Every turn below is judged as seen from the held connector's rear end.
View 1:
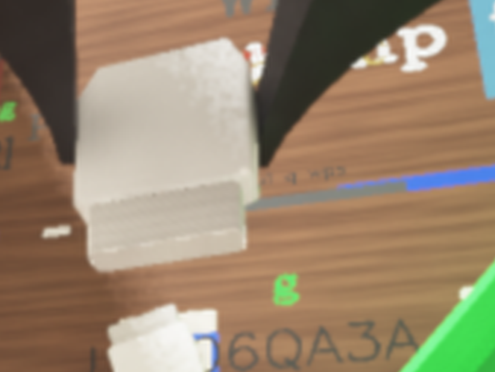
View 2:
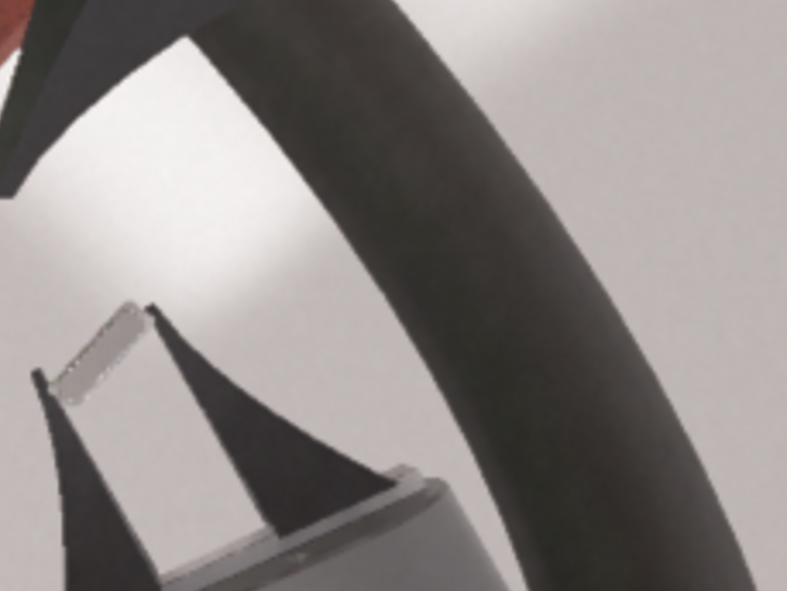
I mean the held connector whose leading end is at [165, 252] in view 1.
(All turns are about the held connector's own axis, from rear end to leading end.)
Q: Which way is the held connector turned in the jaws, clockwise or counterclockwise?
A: Clockwise
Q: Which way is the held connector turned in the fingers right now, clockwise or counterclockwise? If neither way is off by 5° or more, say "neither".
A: Clockwise
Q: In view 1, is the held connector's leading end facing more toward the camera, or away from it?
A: Toward
